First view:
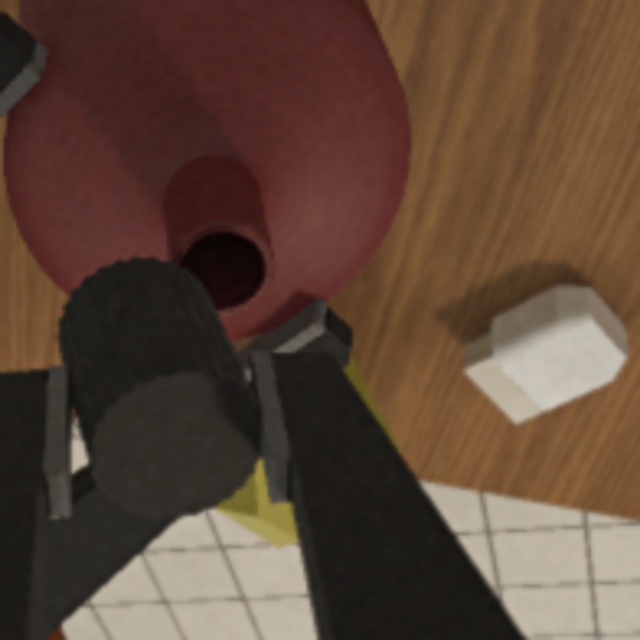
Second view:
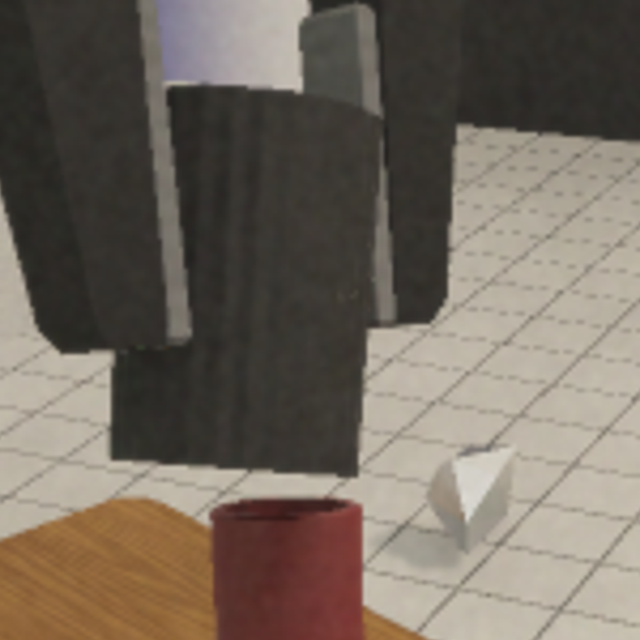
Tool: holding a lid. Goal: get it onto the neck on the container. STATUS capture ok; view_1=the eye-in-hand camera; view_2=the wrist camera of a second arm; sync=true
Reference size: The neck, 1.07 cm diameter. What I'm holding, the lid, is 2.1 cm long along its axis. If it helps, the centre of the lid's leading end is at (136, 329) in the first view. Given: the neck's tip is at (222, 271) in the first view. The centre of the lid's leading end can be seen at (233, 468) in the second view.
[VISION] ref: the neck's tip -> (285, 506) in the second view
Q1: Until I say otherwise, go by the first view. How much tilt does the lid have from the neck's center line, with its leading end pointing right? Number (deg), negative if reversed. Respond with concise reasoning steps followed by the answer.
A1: Leading end at (136, 329)
20 mm back along its center line: (176, 444)
If it were straight, that would be at (141, 449)
The difference has a component of 35.2 px right
At about 11.24 px/mm, that's 35.2 / 11.24 = 3.1 mm
Its rear end leans asin(3.1 / 20) = 9° that way, so its leading end points left
=> -9
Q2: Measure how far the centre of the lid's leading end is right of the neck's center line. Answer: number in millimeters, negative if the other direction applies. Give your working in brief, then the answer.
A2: Leading end at (136, 329), neck at (222, 271)
Gap along the axis ≈ 3.7 mm
Pushed straight on, it lands at (135, 310)
Its miss has a component of 90.2 px left
Scale that way ≈ 9.87 px/mm
Offset = 90.2 / 9.87 = 9.1 mm
=> -9.1
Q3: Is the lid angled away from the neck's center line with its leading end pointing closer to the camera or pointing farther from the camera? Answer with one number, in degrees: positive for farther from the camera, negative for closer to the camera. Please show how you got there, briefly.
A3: If it were straight, the lid would be seen about 32° from end-on
It's seen about 32° from end-on
Its rear end leans 32 - 32 = 0°
=> 0
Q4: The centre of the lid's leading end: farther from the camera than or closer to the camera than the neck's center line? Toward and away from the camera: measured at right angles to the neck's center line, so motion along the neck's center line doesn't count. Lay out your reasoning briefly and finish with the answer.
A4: The first view: leading end at (136, 329), neck at (222, 271)
The second view: leading end at (233, 468), neck at (285, 506)
Let g be the gap along the axis, d the offset away from the first view's camera, and s the offset to the right in the first view
s ≈ -9.1 mm
In the first view it looks 4.3 mm out along the axis: 0.5 g + 0.87 d + 0.06 s = 4.3
In the second view it looks 2.4 mm out along the axis: 0.99 g - 0.09 d + 0.1 s = 2.4
Solving: g = 3.7 mm, d = 3.5 mm
=> Farther
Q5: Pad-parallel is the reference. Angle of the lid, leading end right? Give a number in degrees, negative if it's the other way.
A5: -9
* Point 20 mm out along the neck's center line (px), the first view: (239, 384)
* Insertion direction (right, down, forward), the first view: [-0.04, -0.66, 0.75]
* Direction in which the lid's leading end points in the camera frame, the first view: [-0.19, -0.63, 0.75]
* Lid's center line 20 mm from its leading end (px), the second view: (252, 128)
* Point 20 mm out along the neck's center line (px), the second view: (275, 192)
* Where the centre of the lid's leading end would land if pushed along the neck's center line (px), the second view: (236, 527)
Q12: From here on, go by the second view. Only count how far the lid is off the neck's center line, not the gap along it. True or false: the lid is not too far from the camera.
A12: True
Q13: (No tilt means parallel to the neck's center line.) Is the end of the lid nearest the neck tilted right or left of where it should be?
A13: left
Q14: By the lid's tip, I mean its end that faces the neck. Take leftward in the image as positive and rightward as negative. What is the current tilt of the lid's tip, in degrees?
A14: 6°
